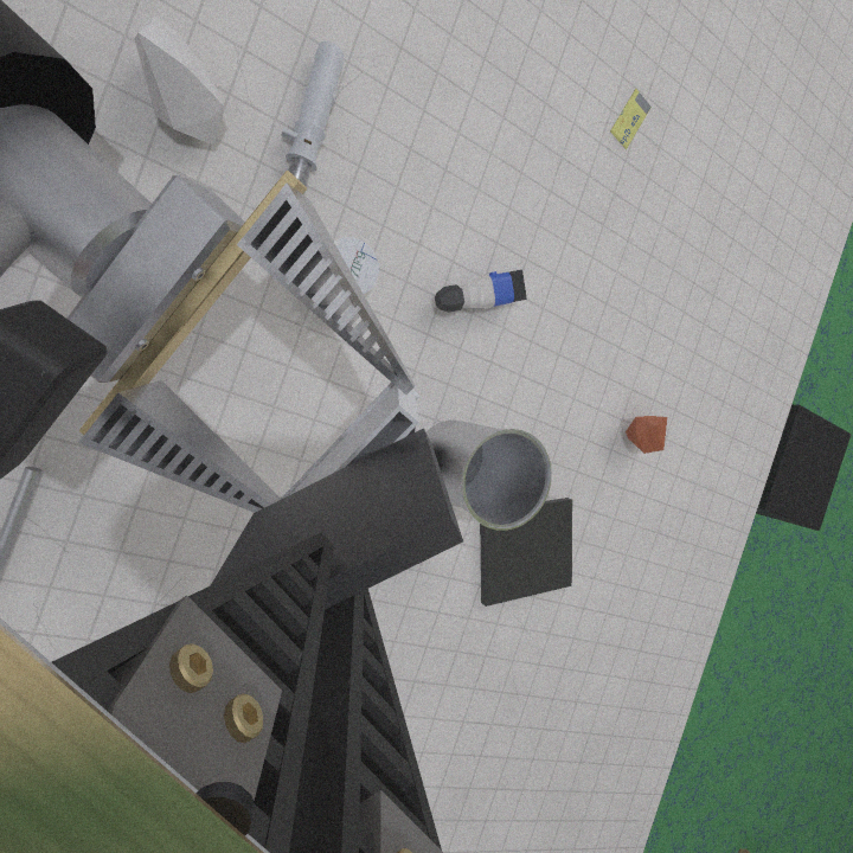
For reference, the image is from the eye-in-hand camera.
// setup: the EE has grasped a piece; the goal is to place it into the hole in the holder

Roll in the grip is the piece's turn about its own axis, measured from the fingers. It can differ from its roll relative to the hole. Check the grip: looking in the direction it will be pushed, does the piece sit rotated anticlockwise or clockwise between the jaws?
It sits rotated clockwise between the jaws.
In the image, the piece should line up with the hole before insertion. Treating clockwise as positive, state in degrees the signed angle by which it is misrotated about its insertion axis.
+20°
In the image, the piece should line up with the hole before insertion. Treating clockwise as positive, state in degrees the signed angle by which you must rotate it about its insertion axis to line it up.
-20°
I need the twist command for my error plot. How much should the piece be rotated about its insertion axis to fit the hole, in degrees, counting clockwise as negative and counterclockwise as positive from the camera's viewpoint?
20°
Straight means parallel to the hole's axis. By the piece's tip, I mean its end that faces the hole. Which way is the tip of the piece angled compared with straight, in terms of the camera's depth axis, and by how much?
Away from the camera, 6°
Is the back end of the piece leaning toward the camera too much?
Yes
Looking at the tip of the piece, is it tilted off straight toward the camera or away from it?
Away
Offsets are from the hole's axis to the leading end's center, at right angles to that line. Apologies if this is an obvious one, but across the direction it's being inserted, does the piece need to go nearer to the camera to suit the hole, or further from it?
further
